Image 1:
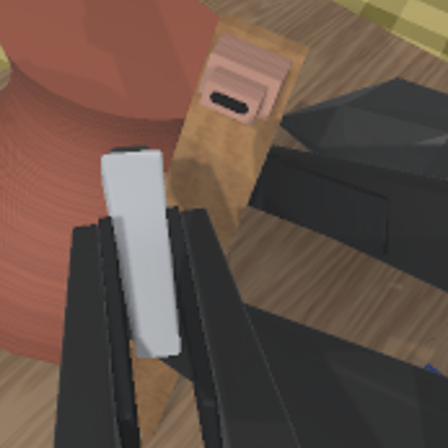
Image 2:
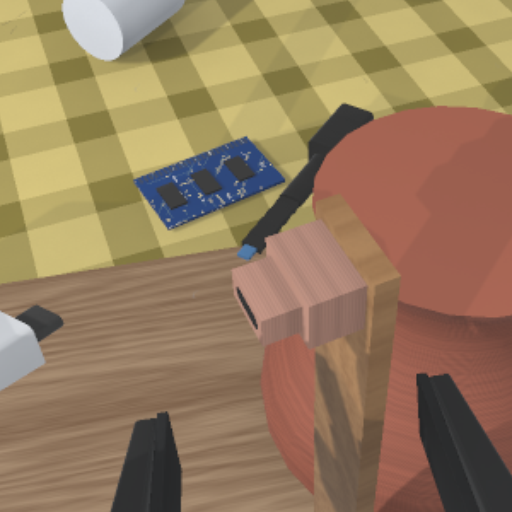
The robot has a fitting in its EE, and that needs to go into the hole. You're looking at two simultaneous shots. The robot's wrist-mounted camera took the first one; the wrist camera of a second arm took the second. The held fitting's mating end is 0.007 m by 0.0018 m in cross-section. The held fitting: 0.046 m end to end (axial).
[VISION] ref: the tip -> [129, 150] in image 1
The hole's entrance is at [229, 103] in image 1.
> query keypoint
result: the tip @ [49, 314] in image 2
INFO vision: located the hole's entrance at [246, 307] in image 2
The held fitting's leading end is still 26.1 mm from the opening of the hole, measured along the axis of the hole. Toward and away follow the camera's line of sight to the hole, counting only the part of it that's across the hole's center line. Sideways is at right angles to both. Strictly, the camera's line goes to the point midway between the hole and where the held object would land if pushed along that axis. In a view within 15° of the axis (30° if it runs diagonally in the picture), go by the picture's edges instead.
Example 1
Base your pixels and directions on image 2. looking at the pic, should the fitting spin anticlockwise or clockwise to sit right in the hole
clockwise
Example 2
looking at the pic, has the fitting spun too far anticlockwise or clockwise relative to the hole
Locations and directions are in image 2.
anticlockwise
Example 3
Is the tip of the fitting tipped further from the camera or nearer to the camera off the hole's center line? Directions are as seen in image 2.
Further
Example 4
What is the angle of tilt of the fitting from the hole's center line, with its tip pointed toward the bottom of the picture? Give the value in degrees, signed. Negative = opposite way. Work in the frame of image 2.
-15
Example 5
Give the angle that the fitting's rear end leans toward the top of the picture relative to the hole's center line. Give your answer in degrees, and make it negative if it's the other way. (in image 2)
-15
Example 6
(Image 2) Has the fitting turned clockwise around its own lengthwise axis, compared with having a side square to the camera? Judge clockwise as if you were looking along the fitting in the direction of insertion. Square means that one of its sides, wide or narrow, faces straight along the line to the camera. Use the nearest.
Yes
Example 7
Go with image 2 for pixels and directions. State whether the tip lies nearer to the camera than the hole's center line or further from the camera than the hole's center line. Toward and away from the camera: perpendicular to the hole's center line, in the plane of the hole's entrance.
Further
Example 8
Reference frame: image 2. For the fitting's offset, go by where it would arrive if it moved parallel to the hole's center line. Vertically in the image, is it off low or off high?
High
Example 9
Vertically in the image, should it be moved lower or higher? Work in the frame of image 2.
Lower
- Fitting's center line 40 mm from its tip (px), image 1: [153, 312]
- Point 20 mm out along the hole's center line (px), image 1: [195, 158]
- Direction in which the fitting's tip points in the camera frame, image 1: [-0.10, -0.47, 0.87]
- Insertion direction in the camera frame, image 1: [0.35, -0.44, 0.83]
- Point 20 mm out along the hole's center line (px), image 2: [112, 356]
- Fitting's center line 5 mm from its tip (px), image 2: [20, 333]
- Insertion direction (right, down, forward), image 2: [0.90, -0.32, 0.29]
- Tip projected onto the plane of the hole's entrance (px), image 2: [219, 257]
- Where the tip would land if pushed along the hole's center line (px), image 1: [179, 79]
